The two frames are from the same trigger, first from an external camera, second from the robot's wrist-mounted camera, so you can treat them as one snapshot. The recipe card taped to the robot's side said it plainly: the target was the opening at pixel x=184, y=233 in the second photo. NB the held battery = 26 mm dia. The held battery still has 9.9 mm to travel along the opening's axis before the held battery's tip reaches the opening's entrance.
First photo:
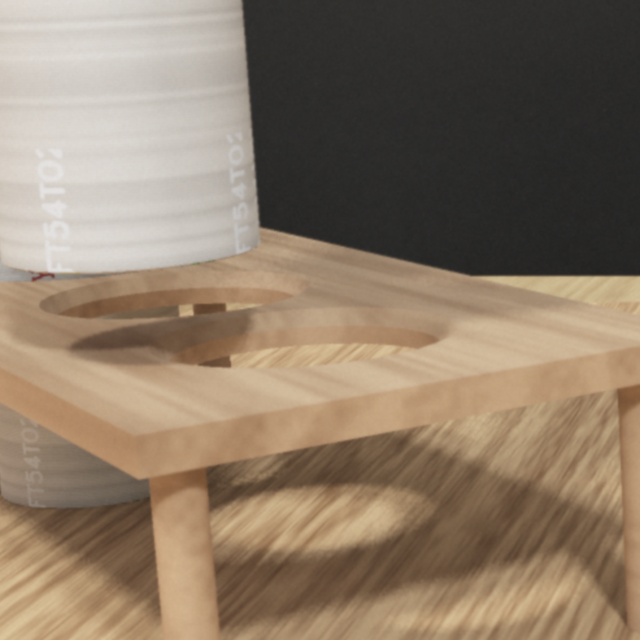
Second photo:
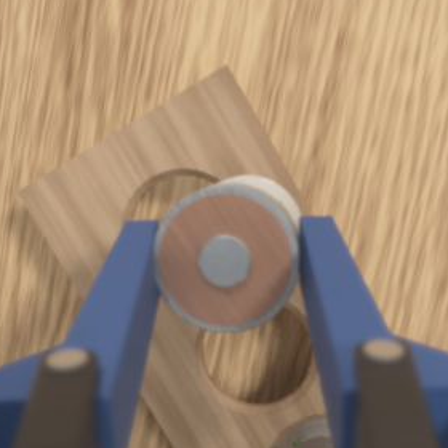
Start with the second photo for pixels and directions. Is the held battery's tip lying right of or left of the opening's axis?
right

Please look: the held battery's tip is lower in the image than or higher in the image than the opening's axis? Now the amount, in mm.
higher, 1.9 mm
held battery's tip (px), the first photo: [133, 253]
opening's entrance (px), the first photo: [304, 335]
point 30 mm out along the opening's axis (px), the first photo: [283, 48]
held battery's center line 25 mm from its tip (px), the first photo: [110, 8]
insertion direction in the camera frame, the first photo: [0.04, 0.98, 0.20]
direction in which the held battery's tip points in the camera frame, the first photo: [0.04, 0.98, 0.21]
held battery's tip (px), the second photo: [248, 230]
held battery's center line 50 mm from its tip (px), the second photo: [225, 260]
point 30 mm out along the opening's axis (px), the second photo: [162, 249]
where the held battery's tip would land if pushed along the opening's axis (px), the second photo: [251, 226]
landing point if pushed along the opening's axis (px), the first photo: [141, 347]

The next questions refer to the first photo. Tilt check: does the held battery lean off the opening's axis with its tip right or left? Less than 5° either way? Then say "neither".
neither
